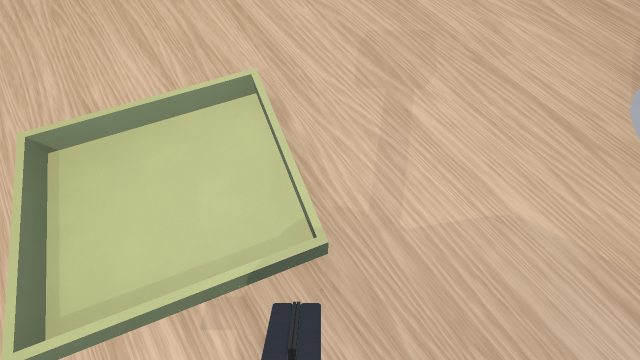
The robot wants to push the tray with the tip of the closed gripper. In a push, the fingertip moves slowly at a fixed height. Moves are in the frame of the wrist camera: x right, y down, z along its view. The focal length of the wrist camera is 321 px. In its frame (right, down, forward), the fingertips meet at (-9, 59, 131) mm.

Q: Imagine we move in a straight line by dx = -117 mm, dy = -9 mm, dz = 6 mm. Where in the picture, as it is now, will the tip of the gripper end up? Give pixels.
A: (25, 297)

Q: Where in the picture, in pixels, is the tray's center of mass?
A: (170, 194)

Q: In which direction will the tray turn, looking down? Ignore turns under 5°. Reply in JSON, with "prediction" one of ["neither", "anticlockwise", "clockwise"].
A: {"prediction": "clockwise"}
